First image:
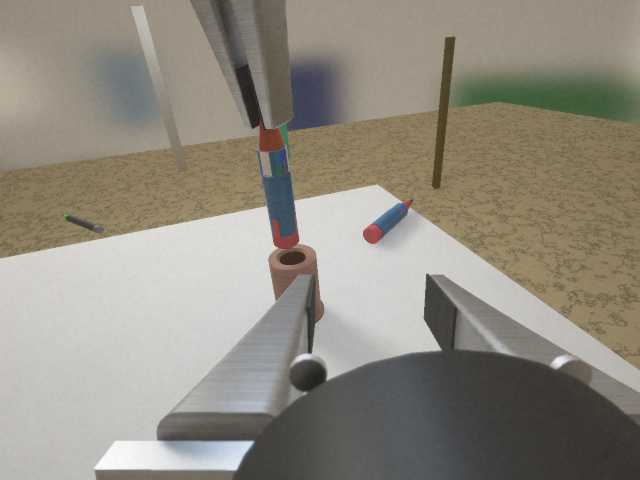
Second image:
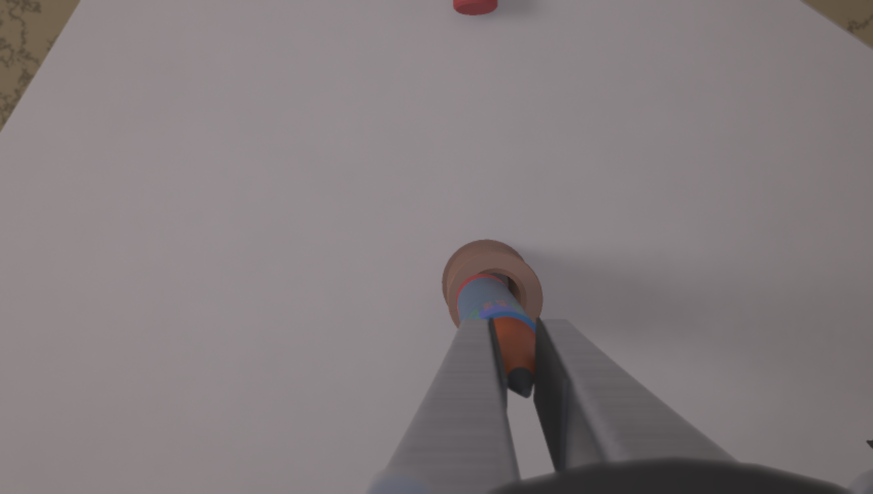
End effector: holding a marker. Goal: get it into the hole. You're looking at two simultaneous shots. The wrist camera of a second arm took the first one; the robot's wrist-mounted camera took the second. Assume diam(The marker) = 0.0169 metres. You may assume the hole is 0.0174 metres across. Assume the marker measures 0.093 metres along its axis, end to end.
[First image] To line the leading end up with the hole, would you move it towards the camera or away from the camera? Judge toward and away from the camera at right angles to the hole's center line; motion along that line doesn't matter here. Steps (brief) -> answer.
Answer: Leading end at [286, 242], hole at [292, 256]
Gap along the axis ≈ 8.2 mm
Pushed straight in, it lands at [288, 253]
Its miss has a component of 3.4 px away from the camera
Scale that way ≈ 0.8 px/mm
Offset = 3.4 / 0.8 = 4.2 mm
Answer: Towards
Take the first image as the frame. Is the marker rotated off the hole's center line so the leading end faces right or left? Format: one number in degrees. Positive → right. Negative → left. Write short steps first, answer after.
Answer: Leading end at [286, 242]
50 mm back along its center line: [275, 169]
If it were straight, that would be at [276, 168]
The difference has a component of 0.9 px left
At about 1.75 px/mm, that's 0.9 / 1.75 = 0.5 mm
Its tail end leans asin(0.5 / 50) = 1° that way, so its leading end points right
Answer: +1
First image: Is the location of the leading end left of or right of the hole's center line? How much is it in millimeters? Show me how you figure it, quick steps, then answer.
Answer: Leading end at [286, 242], hole at [292, 256]
Gap along the axis ≈ 8.2 mm
Pushed straight in, it lands at [288, 253]
Its miss has a component of 3.7 px left
Scale that way ≈ 1.53 px/mm
Offset = 3.7 / 1.53 = 2.4 mm
Answer: 2.4 mm left
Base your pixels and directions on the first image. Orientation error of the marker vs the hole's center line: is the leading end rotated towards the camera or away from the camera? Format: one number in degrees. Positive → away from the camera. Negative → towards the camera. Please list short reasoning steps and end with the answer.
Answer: Leading end at [286, 242]
50 mm back along its center line: [275, 169]
If it were straight, that would be at [276, 168]
The difference has a component of 1.0 px towards the camera
At about 0.54 px/mm, that's 1.0 / 0.54 = 1.9 mm
Its tail end leans asin(1.9 / 50) = 2° that way, so its leading end points away from the camera
Answer: +2
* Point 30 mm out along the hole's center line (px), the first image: [286, 214]
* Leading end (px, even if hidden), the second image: [482, 299]
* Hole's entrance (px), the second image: [495, 299]
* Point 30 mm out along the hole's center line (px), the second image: [503, 314]
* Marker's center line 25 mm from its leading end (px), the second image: [489, 315]
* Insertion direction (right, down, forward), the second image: [0.01, -0.06, 1.00]
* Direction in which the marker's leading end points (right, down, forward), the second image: [-0.01, -0.09, 1.00]
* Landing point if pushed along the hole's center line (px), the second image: [481, 296]
